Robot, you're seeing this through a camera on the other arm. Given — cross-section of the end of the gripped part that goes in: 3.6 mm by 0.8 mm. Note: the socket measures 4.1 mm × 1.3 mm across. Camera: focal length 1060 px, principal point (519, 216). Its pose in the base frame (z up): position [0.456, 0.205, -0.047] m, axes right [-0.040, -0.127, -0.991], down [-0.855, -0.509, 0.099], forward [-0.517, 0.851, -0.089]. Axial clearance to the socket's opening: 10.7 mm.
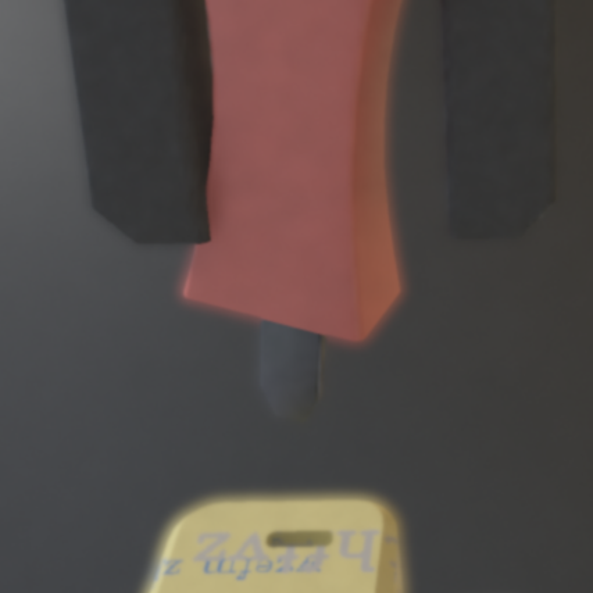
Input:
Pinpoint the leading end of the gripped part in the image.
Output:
(290, 418)
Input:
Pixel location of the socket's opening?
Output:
(299, 538)
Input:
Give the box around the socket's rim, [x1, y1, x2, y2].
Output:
[266, 530, 333, 547]
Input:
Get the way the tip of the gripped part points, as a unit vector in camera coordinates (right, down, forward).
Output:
[-0.12, 0.89, 0.44]
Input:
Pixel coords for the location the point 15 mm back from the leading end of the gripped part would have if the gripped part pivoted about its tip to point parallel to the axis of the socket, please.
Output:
(253, 182)
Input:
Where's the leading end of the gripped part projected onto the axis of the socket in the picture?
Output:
(278, 406)
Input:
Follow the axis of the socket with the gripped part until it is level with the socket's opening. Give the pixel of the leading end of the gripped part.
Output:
(311, 551)
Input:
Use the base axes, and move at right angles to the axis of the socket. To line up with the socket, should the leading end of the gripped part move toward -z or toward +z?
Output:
+z
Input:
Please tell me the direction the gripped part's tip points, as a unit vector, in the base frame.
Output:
[-0.98, -0.06, 0.17]
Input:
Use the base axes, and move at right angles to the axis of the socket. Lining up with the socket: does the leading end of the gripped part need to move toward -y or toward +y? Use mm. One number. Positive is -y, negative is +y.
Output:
-1.1
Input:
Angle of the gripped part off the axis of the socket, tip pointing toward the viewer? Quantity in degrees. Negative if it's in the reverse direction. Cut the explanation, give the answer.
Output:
2
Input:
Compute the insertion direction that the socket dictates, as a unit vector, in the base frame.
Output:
[-1.00, 0.00, 0.03]
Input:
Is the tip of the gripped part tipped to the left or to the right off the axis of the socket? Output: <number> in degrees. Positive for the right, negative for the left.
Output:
-9
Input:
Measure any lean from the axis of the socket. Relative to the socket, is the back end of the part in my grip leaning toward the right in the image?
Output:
Yes
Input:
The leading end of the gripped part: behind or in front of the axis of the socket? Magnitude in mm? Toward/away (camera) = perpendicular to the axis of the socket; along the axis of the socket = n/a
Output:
1.2 mm in front
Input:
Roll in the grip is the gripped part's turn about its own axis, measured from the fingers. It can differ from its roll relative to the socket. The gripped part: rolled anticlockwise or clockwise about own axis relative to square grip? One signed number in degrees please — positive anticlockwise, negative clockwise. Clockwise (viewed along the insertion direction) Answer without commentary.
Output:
-16
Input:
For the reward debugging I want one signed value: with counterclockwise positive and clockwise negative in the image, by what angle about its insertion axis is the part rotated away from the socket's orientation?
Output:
-16°
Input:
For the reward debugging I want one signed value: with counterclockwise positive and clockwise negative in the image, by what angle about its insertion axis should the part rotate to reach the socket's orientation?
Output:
16°
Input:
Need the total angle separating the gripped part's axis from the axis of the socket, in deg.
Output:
9
